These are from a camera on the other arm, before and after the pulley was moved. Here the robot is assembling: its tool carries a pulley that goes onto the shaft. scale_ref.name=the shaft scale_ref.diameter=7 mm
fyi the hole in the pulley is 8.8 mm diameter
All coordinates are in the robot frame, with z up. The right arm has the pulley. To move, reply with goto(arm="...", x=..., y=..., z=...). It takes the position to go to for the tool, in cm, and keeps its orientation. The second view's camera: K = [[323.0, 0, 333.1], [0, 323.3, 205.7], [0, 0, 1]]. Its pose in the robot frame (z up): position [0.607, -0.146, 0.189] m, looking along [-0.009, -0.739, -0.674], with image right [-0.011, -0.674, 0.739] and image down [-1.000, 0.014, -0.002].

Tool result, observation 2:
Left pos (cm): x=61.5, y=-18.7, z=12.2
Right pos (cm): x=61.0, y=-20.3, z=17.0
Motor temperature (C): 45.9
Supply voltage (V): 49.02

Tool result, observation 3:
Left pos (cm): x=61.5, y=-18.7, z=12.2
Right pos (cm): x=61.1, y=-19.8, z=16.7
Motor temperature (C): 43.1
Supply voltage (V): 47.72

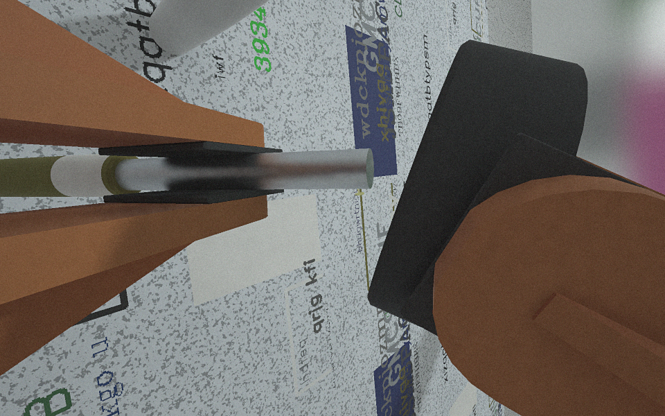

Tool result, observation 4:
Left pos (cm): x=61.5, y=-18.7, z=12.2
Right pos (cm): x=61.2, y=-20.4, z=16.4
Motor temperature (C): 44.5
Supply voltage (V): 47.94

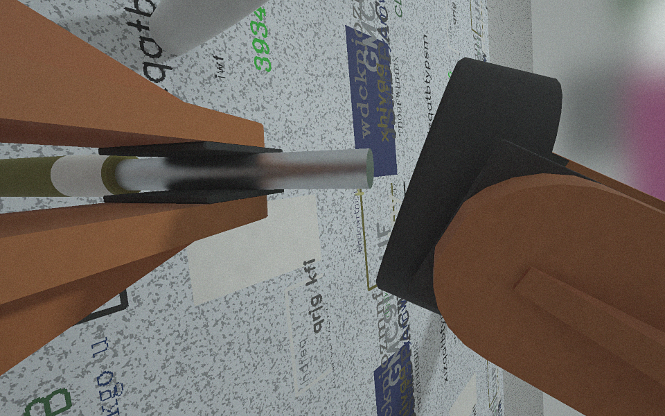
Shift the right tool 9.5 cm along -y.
goto(arm="right", x=61.2, y=-29.9, z=16.4)

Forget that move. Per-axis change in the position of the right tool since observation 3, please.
x=0.1, y=-0.6, z=-0.3

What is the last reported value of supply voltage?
47.94 V
